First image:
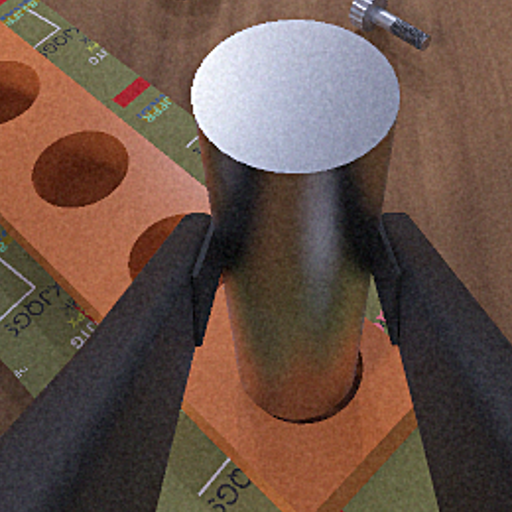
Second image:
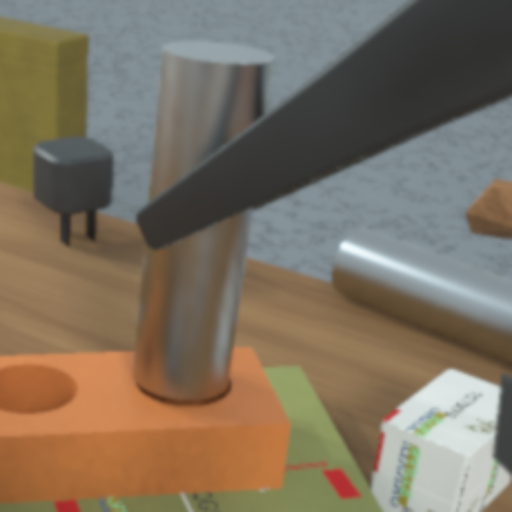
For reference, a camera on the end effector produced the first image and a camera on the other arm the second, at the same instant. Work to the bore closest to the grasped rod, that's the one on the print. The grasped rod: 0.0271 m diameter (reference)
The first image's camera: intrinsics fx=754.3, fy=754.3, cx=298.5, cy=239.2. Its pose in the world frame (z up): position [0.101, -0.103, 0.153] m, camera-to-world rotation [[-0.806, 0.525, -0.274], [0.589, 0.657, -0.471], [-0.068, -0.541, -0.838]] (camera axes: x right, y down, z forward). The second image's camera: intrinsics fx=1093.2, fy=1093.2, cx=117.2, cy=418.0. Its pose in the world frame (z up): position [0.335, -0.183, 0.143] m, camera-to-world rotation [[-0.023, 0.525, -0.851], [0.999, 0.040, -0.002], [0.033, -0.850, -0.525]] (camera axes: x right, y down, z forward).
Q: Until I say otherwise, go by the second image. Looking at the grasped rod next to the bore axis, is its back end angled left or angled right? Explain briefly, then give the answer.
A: Tip at [180, 377]
50 mm back along its center line: [200, 204]
If it were straight, that would be at [192, 207]
The difference has a component of 7.7 px right
At about 3.9 px/mm, that's 7.7 / 3.9 = 2.0 mm
Its back end leans asin(2.0 / 50) = 2° that way, so its tip points left
Final answer: Right
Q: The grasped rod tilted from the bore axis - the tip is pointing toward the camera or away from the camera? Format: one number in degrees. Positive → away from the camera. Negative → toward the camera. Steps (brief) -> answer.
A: Tip at [180, 377]
50 mm back along its center line: [200, 204]
If it were straight, that would be at [192, 207]
The difference has a component of 3.9 px away from the camera
At about 1.39 px/mm, that's 3.9 / 1.39 = 2.8 mm
Its back end leans asin(2.8 / 50) = 3° that way, so its tip points toward the camera
Final answer: -3
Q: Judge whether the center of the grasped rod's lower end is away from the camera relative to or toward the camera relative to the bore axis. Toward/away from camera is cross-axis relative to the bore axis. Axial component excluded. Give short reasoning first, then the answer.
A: The second image: tip at [180, 377], bore at [183, 381]
The first image: tip at [296, 362], bore at [303, 366]
Let g be the gap along the axis, d the offset away from the second image's camera, and s the offset to the right in the second image
s ≈ -1.0 mm
In the second image it looks 1.2 mm out along the axis: 0.87 g + 0.49 d = 1.2
In the first image it looks -1.4 mm across the axis (right is positive): 0.91 d + 0.41 s = -1.4
Solving: g = 2.0 mm, d = -1.1 mm
Final answer: Toward
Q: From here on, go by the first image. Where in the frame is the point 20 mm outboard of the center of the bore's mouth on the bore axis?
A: [297, 328]
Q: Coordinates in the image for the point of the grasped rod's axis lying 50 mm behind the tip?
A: [296, 245]
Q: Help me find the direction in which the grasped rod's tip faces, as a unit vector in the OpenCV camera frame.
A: [0.00, 0.54, 0.84]
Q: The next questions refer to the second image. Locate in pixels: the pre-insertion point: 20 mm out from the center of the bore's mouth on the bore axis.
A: [188, 317]
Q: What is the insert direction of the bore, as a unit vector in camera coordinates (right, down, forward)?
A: [-0.03, 0.85, 0.53]
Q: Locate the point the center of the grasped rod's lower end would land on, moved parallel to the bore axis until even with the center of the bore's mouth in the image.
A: [180, 383]
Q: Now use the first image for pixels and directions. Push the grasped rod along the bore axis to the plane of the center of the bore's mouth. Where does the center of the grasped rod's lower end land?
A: [297, 365]
